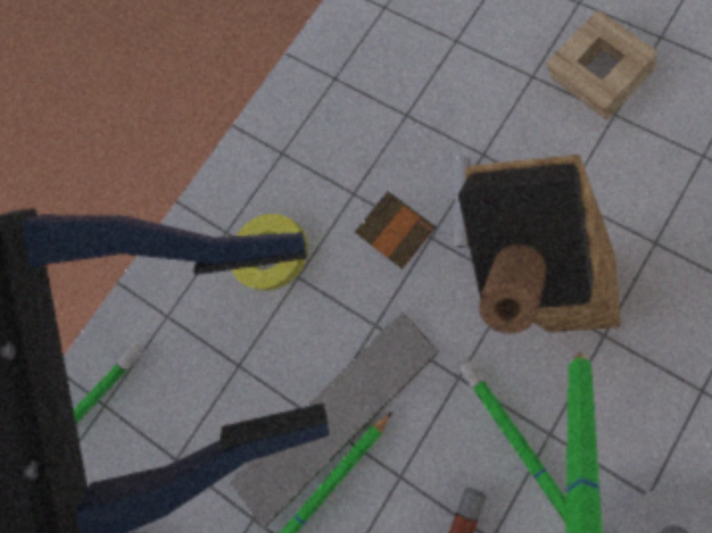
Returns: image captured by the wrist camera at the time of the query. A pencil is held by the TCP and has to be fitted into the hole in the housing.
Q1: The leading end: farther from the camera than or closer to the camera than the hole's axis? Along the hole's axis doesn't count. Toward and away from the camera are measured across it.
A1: farther

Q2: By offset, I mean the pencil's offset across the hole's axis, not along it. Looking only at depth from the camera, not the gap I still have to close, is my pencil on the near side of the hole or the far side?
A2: It's on the far side.

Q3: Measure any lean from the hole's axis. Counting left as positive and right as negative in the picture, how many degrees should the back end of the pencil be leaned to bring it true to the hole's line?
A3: 2°

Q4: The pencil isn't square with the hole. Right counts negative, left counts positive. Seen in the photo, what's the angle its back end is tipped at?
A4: -2°

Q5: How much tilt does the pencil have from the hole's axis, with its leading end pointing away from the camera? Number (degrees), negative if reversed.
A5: 13

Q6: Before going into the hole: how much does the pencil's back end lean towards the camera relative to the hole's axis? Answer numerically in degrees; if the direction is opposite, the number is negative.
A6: 13

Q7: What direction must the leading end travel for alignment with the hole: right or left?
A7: left

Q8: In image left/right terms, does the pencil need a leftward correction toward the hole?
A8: Yes

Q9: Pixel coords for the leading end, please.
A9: (579,352)

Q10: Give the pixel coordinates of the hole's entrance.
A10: (507,310)

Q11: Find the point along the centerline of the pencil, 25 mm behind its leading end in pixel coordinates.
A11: (580,391)

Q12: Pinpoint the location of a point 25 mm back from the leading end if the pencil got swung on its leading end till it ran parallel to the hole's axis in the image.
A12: (574,408)

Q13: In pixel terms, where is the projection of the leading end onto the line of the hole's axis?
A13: (503,322)

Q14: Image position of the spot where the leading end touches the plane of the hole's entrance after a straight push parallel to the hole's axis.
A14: (581,339)

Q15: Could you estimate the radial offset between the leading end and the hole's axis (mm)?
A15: 24.7
